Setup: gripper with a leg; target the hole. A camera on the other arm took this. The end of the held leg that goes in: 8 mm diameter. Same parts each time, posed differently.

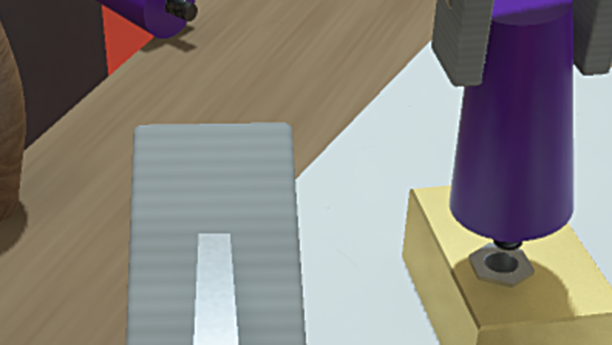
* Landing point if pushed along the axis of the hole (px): [503, 265]
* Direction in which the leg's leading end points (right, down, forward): [0.13, 0.77, 0.62]

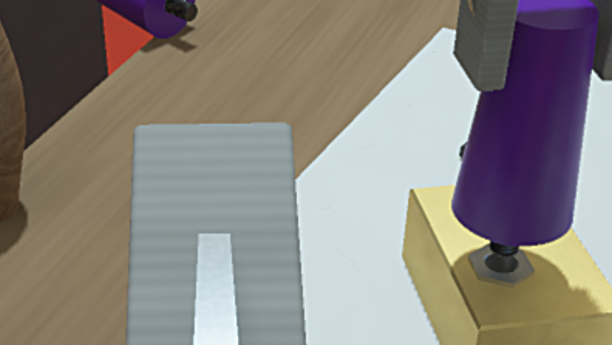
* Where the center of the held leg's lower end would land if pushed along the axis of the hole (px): [501, 262]
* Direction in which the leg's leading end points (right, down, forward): [0.02, 0.79, 0.61]

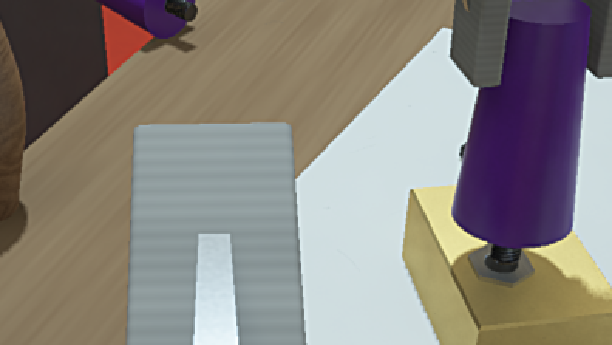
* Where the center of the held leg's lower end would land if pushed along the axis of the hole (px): [503, 266]
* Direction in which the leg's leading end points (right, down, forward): [0.03, 0.84, 0.54]

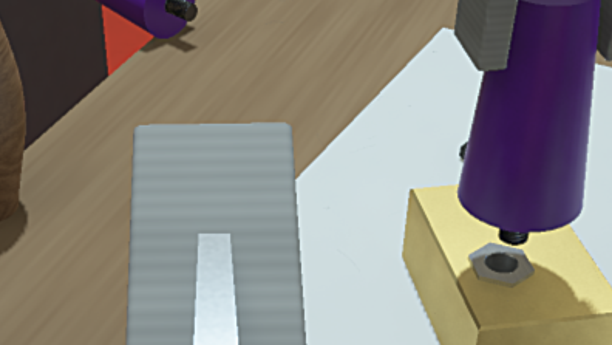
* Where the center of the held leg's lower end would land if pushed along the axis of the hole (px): [506, 270]
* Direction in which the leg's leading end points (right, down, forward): [0.05, 0.80, 0.59]

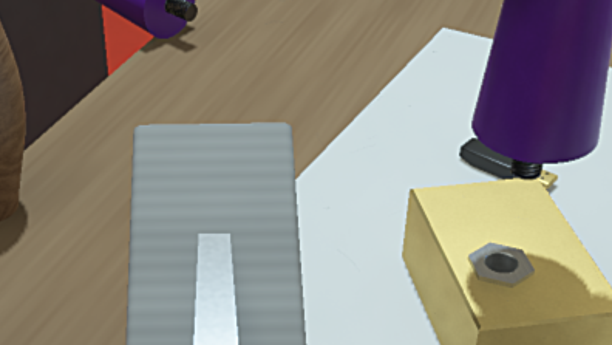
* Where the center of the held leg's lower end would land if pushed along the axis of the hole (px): [509, 253]
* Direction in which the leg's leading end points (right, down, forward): [0.02, 0.79, 0.61]

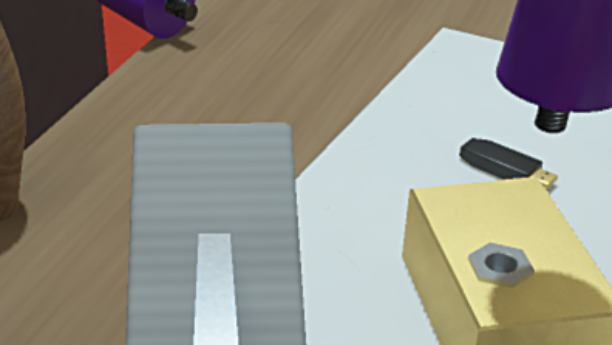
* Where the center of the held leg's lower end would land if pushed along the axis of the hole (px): [521, 258]
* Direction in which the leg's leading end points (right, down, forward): [-0.02, 0.79, 0.61]

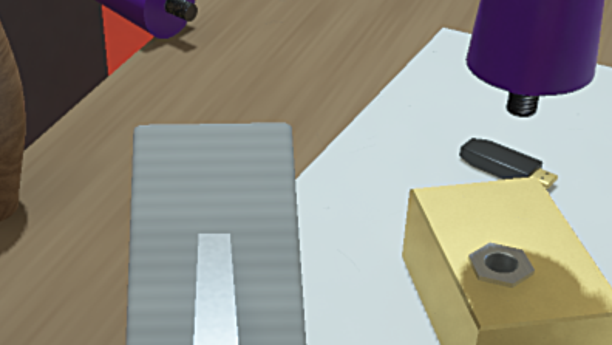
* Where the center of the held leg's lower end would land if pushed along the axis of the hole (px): [496, 238]
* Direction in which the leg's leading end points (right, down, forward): [0.02, 0.79, 0.61]

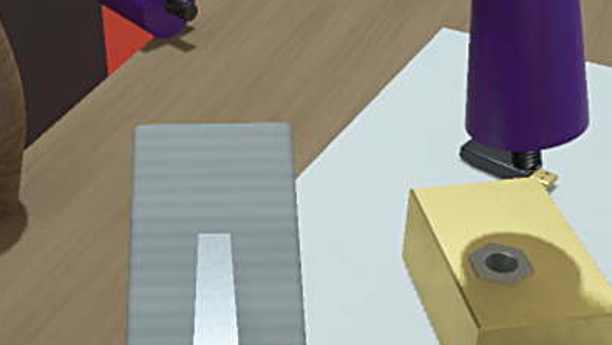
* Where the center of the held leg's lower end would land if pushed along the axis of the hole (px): [512, 237]
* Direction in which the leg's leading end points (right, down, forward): [0.18, 0.82, 0.54]
